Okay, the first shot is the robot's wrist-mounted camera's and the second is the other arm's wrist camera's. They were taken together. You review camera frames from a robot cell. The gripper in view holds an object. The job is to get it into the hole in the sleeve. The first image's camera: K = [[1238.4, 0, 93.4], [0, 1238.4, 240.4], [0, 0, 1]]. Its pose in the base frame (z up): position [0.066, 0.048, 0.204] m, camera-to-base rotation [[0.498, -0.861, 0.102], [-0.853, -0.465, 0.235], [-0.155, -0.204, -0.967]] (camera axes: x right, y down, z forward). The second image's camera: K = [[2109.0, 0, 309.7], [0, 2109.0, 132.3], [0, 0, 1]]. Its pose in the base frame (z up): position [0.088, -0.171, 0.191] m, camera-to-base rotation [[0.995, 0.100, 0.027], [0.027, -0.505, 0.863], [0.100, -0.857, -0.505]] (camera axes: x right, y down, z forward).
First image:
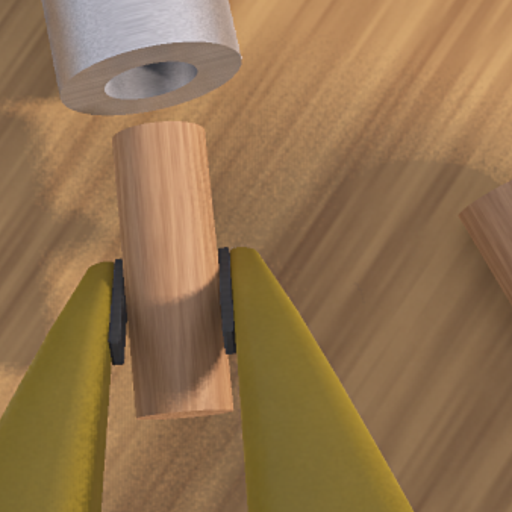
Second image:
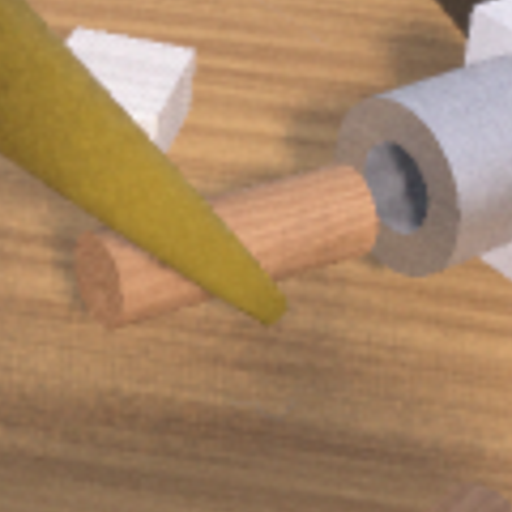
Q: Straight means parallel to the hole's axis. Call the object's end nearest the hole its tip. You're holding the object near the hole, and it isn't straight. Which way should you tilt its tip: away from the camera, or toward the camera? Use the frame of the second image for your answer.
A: away
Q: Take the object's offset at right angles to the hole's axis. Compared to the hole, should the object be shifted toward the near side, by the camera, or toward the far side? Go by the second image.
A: Toward the near side, 2 mm.
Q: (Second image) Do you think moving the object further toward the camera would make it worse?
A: No
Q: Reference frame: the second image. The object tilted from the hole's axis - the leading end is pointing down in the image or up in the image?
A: down
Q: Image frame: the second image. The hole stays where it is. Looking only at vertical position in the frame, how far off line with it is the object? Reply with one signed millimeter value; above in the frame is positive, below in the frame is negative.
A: -1 mm
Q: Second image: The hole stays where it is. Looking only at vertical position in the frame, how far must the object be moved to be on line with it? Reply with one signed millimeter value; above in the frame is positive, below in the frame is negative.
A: +1 mm
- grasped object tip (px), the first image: (158, 135)
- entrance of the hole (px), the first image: (150, 80)
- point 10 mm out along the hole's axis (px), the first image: (163, 142)
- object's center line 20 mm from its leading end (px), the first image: (170, 265)
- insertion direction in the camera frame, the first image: [-0.18, -0.96, 0.23]
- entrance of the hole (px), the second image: (395, 187)
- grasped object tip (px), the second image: (349, 209)
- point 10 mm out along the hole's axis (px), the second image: (344, 206)
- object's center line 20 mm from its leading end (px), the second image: (234, 242)
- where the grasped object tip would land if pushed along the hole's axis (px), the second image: (391, 194)
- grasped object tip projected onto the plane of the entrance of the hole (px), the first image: (147, 85)
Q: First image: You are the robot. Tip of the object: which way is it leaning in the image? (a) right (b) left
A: a
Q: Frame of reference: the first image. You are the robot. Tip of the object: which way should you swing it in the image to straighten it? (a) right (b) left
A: b
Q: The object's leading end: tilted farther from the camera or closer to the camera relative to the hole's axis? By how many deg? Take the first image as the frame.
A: 1° closer
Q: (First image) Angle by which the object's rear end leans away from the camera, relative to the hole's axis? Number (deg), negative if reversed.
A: 1
